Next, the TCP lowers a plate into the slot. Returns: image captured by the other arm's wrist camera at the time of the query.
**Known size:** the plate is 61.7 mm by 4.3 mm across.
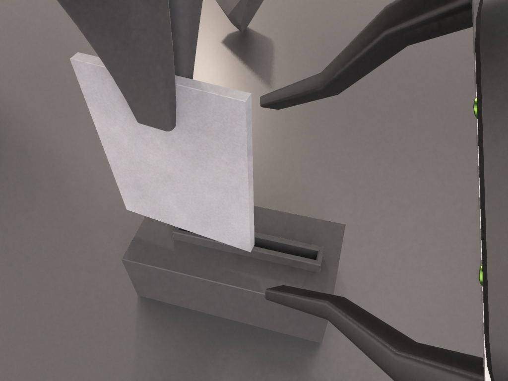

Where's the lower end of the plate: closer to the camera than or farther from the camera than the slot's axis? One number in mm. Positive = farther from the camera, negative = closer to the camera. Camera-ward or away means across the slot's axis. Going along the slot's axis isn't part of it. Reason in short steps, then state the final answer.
Bottom at (188, 226), slot at (246, 239)
Gap along the axis ≈ 2.1 mm
Pushed straight in, it lands at (188, 229)
Its miss has a component of 17.5 px farther from the camera
Scale that way ≈ 1.84 px/mm
Offset = 17.5 / 1.84 = 9.5 mm
Answer: 9.5
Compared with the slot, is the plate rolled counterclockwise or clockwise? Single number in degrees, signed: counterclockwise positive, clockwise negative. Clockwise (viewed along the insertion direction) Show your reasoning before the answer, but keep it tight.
Across its bottom, its midline runs from (129, 206) to (252, 248)
Matched to the slot, that would run from (125, 212) to (255, 241)
So it's rolled about 7° clockwise
Answer: -7
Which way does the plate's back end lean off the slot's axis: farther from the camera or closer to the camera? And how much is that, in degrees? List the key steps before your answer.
If it were straight, the plate would be seen about 38° from end-on
It's seen about 38° from end-on
Its back end leans 38 - 38 = 0°
Answer: 0°
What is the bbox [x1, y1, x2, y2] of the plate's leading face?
[126, 203, 254, 252]
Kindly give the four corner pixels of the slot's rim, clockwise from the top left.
(182, 220), (318, 250), (316, 259), (178, 228)
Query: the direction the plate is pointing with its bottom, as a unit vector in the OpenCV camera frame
[0.02, 0.65, 0.76]
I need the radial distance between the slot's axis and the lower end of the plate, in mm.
26.5 mm
